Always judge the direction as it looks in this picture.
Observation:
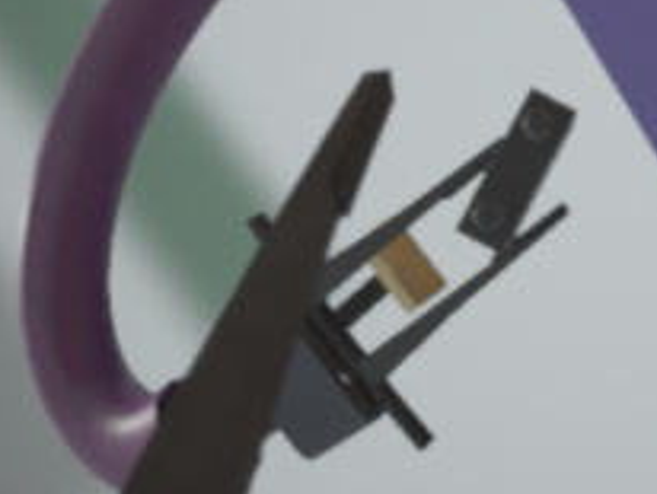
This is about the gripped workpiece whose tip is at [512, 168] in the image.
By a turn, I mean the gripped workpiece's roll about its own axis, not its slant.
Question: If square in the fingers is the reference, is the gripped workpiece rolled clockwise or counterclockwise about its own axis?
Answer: counterclockwise
